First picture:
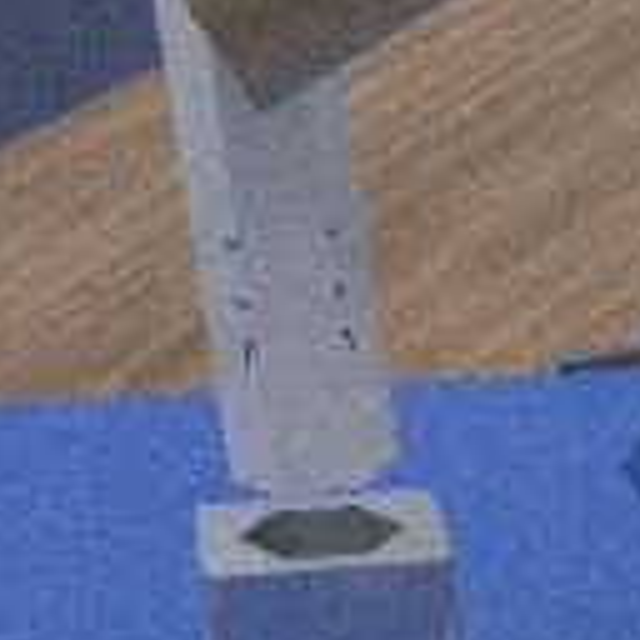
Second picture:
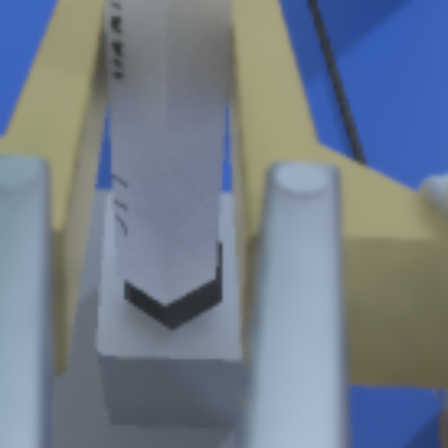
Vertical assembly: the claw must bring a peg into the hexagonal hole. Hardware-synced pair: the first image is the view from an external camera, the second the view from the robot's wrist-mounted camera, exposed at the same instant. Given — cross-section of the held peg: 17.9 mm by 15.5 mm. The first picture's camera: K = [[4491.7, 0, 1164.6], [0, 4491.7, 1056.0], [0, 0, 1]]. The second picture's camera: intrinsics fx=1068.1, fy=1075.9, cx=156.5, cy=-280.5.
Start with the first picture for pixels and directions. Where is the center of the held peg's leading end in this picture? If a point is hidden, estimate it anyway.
(315, 469)

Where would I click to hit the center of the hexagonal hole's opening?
(321, 532)

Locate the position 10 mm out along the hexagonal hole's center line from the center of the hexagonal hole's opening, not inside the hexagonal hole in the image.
(314, 443)

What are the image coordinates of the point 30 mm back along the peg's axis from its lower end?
(273, 196)

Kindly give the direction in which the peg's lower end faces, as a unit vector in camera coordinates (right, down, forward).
[0.06, 0.89, 0.45]

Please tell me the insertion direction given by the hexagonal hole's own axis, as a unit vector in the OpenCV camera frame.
[-0.01, 0.90, 0.44]

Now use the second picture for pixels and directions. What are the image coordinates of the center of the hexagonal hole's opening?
(173, 270)

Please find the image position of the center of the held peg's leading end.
(166, 247)

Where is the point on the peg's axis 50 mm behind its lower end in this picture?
(168, 47)

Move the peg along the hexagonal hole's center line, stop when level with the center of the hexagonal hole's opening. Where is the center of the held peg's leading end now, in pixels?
(167, 268)

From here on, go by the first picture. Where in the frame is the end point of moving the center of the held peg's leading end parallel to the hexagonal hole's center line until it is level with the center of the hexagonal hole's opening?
(320, 535)

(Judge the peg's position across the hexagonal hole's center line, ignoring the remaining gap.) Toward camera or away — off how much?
1 mm toward the camera.

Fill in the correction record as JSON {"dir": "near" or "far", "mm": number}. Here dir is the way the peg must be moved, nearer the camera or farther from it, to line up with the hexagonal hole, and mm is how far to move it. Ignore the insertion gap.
{"dir": "far", "mm": 1}

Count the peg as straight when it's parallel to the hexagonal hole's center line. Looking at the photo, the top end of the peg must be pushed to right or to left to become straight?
right

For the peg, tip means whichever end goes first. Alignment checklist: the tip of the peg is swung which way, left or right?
right
